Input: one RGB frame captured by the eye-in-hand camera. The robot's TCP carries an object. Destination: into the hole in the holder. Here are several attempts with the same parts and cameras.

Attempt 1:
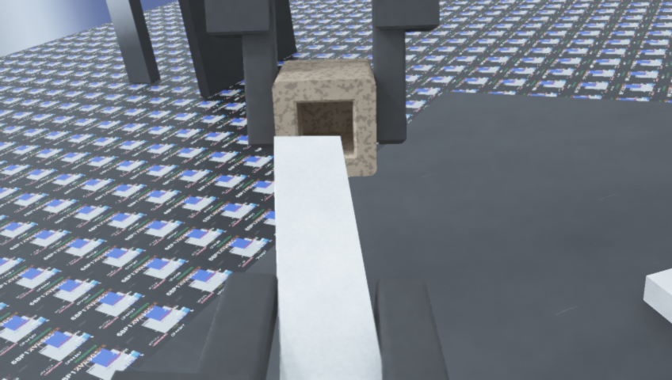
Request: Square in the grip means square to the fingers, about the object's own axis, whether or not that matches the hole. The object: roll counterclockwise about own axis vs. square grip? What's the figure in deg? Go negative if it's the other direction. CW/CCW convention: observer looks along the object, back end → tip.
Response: -0.9

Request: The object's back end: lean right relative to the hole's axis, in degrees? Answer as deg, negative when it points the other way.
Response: 7.9

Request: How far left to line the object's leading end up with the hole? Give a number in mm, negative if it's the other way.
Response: -5

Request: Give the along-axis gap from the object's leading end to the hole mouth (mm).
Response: 31

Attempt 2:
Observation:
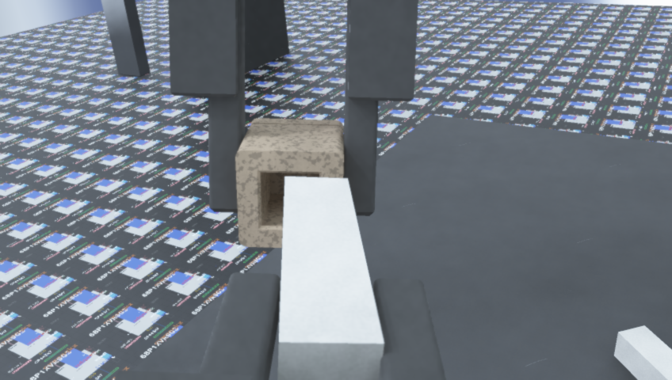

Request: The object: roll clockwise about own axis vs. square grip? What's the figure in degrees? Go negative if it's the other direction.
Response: 1.2

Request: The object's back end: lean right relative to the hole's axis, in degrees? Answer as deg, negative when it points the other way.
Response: 4.0

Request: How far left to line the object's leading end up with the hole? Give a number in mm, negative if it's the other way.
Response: 8

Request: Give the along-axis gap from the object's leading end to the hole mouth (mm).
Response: 12

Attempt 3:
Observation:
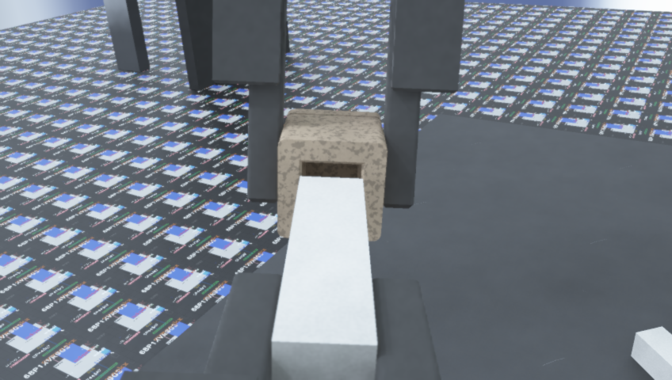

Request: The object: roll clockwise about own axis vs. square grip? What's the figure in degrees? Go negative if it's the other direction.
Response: 0.0

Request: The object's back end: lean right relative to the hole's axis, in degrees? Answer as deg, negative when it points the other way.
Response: 0.0

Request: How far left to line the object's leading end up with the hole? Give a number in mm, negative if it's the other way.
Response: 0

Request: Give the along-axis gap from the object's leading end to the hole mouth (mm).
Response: 11

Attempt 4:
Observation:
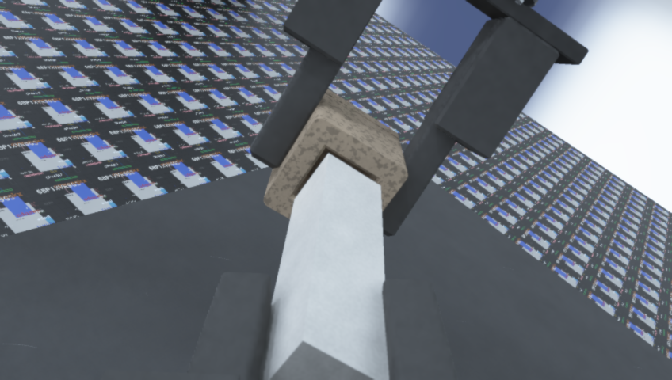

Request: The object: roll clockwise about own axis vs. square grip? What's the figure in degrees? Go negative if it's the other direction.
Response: 31.5

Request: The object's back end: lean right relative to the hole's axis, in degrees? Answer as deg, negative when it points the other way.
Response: -1.5

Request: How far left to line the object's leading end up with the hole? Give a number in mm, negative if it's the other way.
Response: 1

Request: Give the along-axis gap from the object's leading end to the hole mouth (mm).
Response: 7

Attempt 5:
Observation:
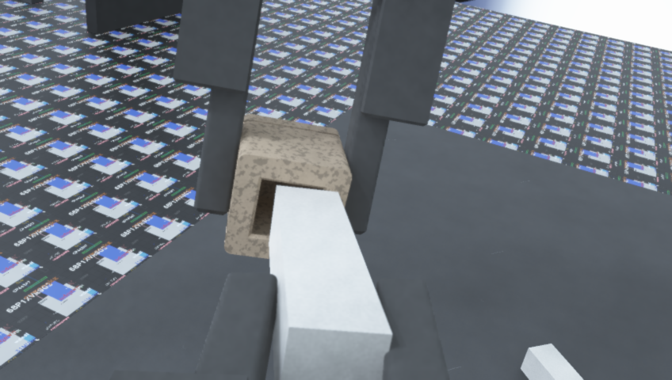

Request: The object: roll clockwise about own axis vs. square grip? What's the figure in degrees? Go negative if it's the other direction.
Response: 6.4

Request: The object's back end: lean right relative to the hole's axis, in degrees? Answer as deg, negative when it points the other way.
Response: 1.2

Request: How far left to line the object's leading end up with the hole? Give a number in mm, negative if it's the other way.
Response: 5

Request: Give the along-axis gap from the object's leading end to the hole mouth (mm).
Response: 1

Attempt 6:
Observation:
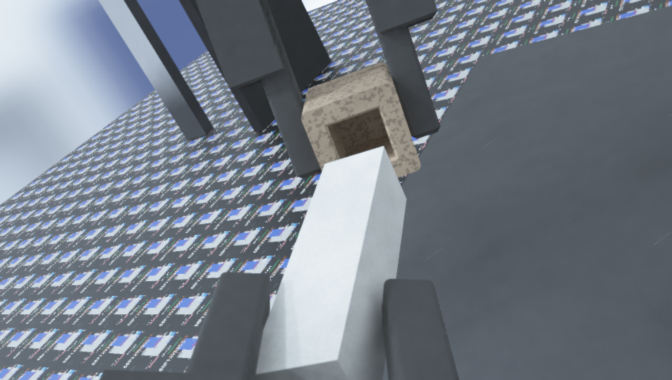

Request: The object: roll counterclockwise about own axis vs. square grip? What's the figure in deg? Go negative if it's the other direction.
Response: 25.9

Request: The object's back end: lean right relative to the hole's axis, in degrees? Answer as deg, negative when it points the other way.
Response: -10.1

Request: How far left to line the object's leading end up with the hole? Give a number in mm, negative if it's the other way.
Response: 0

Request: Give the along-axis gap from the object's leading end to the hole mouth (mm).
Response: 38

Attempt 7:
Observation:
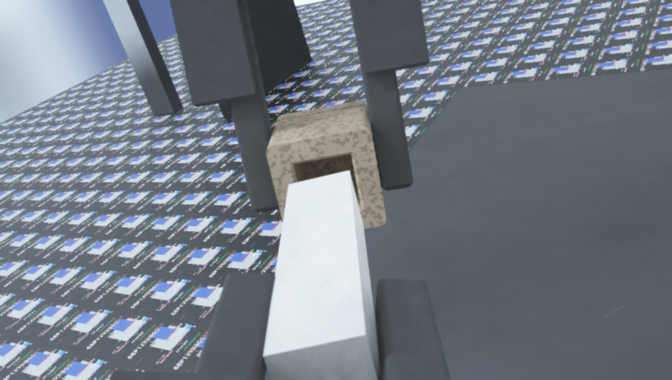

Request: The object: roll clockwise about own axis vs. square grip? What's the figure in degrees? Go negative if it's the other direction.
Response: -16.1

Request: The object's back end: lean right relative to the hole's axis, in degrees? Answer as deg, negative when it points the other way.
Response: 1.3

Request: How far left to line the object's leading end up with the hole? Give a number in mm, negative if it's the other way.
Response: 0

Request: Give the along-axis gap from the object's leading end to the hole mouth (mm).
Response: 15
